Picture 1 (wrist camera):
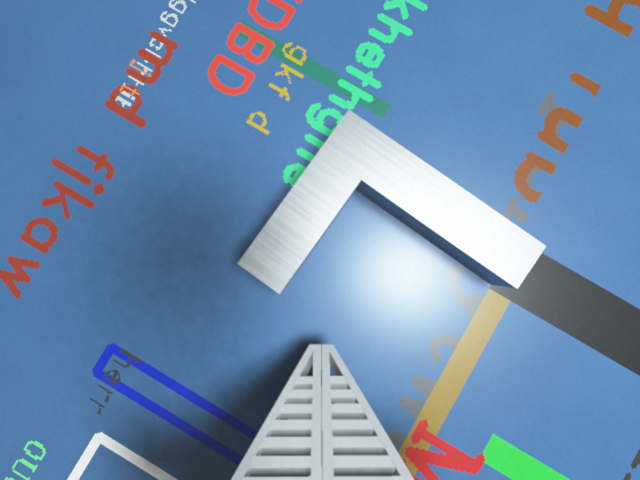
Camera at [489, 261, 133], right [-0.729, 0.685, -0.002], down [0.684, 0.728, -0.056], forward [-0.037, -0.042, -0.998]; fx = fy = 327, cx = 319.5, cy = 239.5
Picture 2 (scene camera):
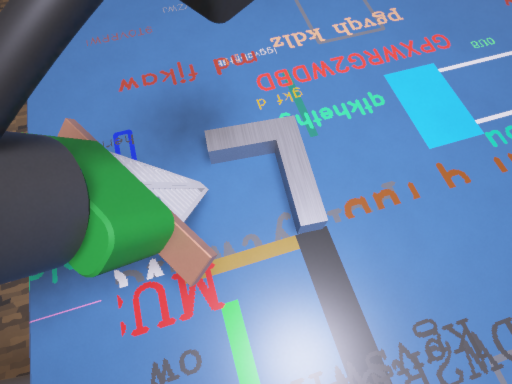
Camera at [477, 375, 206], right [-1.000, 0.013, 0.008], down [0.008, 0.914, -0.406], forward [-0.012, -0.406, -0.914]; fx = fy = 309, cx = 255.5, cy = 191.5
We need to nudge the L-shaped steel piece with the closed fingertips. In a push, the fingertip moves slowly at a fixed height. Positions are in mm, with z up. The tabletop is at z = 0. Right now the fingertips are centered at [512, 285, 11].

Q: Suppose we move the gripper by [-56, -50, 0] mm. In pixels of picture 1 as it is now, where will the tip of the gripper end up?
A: [337, 149]

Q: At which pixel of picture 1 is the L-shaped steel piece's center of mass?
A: [378, 210]

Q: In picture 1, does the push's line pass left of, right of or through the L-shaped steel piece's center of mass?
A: Left of it

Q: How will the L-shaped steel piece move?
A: It slides, and turns clockwise by about 35° (seen from above).
